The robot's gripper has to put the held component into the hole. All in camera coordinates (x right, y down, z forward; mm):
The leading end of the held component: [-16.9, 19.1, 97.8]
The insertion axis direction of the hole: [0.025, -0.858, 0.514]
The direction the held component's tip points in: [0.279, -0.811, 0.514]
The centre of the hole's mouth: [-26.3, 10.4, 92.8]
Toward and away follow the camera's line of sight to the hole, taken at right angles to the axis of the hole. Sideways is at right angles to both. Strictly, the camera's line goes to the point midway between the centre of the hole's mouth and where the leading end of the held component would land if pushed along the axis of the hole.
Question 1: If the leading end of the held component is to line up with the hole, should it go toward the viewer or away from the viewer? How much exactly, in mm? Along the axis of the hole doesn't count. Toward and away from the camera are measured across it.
6.2 mm toward
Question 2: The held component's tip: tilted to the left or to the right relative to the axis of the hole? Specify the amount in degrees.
15° right
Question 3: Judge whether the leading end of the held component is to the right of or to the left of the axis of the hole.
right
